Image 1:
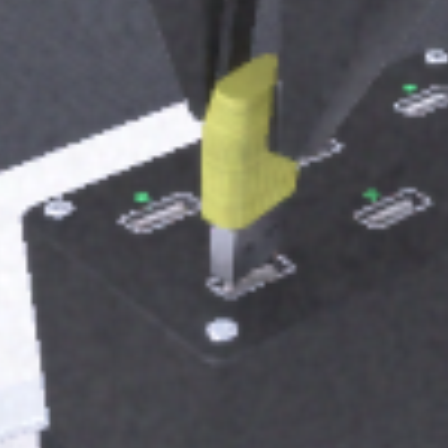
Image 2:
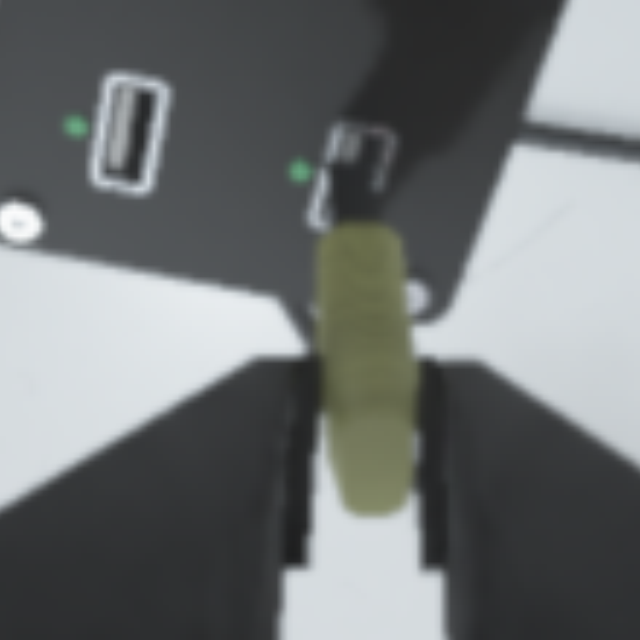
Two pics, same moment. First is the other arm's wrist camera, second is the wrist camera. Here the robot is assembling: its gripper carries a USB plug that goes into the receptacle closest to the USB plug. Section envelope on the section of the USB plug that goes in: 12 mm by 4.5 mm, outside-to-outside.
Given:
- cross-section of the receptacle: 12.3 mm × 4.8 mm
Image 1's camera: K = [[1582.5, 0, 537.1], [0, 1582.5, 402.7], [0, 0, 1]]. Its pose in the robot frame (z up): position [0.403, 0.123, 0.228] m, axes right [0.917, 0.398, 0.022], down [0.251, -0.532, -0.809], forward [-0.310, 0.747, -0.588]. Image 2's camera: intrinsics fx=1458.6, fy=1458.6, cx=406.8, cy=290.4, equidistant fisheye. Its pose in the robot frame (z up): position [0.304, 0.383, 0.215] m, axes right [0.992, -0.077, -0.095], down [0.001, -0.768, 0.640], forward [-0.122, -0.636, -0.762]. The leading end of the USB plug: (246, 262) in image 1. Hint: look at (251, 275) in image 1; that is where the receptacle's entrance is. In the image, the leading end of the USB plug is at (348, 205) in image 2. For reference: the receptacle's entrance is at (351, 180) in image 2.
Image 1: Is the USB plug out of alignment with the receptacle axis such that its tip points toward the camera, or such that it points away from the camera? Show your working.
If it were straight, the USB plug would be seen about 55° from end-on
It's seen about 50° from end-on
Its rear end leans 55 - 50 = 5° toward the camera, so its tip points away from the camera
=> Away

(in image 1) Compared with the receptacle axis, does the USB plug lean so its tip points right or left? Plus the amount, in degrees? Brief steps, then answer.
Tip at (246, 262)
30 mm back along its center line: (254, 98)
If it were straight, that would be at (241, 88)
The difference has a component of 12.3 px right
At about 7.19 px/mm, that's 12.3 / 7.19 = 1.7 mm
Its rear end leans asin(1.7 / 30) = 3° that way, so its tip points left
=> 3 deg left

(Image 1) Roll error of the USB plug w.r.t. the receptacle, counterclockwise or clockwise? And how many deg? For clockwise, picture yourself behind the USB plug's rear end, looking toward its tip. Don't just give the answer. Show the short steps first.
Across its tip, its midline runs from (234, 256) to (257, 268)
Matched to the receptacle, that would run from (236, 254) to (255, 270)
So it's rolled about 13° counterclockwise
=> 13 deg counterclockwise

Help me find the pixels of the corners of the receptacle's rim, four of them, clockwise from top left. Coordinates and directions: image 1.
(209, 283), (272, 254), (292, 268), (229, 297)

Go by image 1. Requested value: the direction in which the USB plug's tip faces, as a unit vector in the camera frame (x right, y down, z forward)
[-0.16, 0.71, 0.69]

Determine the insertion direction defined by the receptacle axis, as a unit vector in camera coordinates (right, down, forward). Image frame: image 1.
[-0.10, 0.76, 0.64]

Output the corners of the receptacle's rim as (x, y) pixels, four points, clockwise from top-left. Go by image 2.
(342, 125), (390, 136), (360, 231), (314, 222)

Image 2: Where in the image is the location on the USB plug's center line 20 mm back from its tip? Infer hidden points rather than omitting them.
(364, 351)

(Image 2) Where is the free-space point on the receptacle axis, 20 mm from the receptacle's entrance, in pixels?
(345, 316)

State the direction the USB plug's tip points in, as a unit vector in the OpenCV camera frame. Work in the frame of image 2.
[-0.10, -0.68, 0.72]

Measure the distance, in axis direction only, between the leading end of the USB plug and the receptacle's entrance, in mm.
2.9

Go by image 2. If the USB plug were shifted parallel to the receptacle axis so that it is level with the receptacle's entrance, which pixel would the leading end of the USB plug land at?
(349, 187)

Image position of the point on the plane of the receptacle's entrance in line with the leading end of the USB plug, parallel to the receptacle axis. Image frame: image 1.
(246, 277)
